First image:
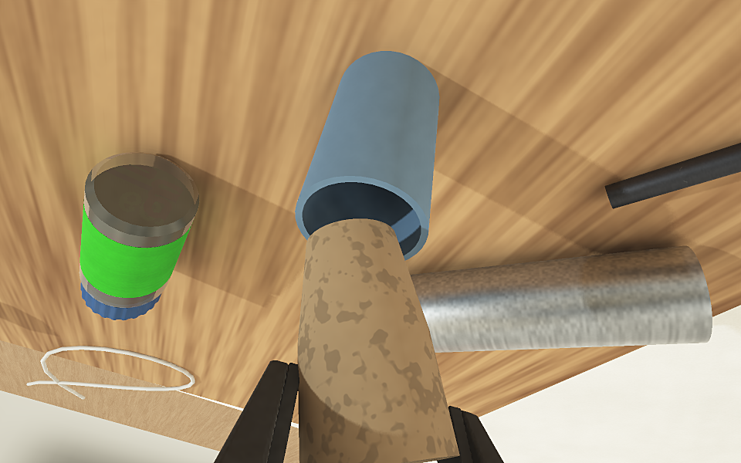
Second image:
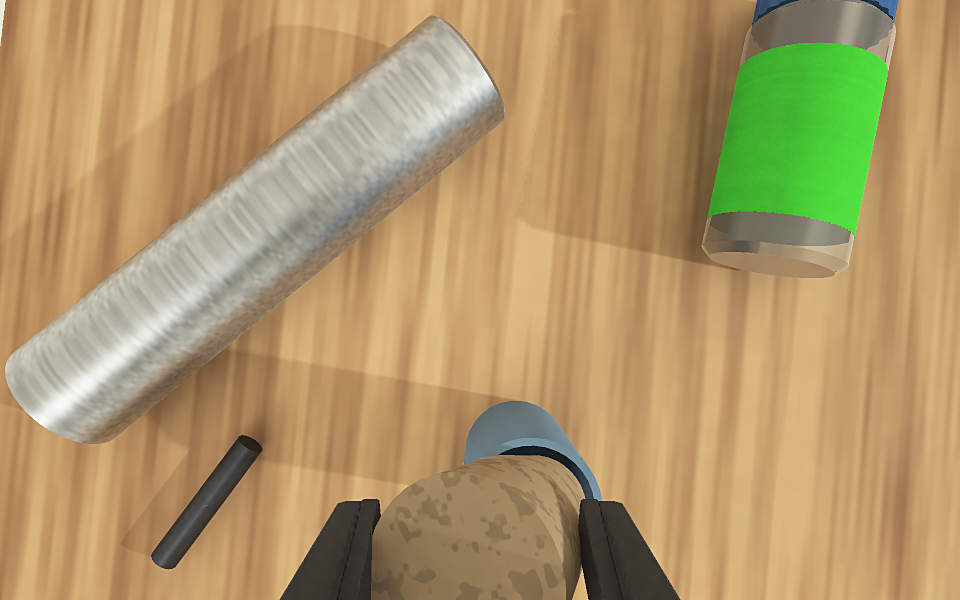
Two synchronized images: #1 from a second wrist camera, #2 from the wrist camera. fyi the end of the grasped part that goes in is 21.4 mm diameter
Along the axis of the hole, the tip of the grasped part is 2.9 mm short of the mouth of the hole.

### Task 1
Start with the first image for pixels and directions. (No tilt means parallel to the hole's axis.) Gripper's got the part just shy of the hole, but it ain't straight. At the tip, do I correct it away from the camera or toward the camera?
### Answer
Away

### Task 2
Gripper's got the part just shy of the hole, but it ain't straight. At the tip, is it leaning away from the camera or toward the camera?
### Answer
Toward

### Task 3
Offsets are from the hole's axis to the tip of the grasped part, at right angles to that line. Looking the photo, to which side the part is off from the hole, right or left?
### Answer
Left

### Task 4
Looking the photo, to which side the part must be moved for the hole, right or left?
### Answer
Right

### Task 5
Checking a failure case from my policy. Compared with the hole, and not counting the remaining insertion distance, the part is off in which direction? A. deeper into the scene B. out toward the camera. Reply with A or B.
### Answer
A

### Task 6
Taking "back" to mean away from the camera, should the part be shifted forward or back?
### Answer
forward
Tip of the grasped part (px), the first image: (351, 242)
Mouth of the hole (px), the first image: (361, 226)
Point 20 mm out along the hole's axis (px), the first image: (340, 322)
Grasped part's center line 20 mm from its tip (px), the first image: (365, 351)
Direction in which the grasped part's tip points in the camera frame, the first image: [-0.13, -0.86, 0.49]
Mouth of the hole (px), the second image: (531, 510)
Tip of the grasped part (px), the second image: (537, 505)
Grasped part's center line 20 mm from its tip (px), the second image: (504, 538)
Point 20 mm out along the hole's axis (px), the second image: (544, 560)
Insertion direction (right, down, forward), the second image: [0.00, 0.02, 1.00]
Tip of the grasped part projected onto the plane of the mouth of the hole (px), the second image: (535, 500)
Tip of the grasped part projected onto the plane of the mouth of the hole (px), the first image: (354, 230)

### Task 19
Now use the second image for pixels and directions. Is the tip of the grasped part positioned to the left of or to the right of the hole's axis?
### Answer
Right

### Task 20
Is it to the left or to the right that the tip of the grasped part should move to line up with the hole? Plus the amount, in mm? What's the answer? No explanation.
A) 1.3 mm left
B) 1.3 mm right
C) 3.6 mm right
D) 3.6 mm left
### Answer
A
